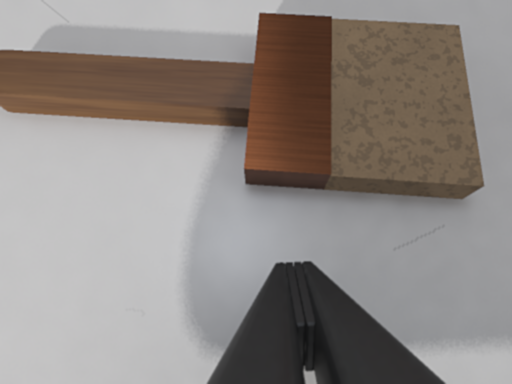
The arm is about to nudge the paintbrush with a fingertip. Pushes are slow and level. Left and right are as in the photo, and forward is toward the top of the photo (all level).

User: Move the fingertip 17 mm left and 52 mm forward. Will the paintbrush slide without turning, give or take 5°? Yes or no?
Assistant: No
